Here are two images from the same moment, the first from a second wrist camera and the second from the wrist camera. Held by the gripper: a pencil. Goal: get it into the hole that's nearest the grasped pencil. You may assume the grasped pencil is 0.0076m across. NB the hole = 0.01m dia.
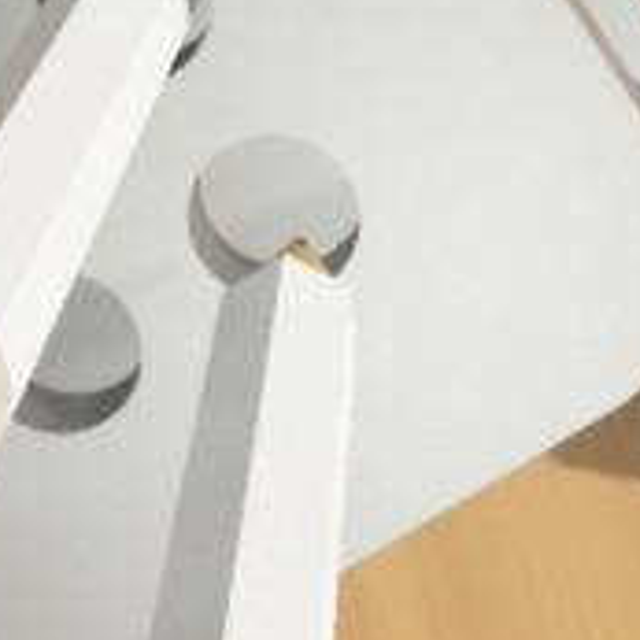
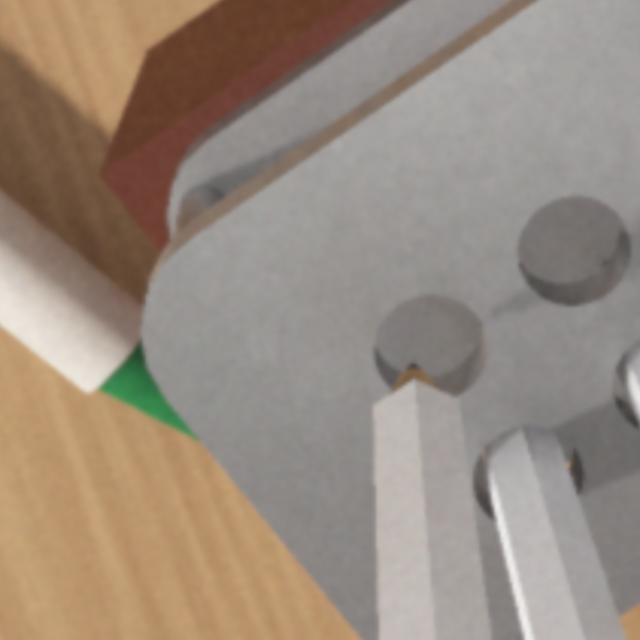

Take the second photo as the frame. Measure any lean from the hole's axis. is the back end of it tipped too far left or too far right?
left

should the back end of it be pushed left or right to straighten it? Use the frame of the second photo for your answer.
right

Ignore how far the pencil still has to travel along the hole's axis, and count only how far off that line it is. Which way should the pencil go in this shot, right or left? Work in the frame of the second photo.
It should go right.

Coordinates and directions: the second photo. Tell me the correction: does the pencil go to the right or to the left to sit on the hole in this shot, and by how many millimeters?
To the right, 1.8 millimeters
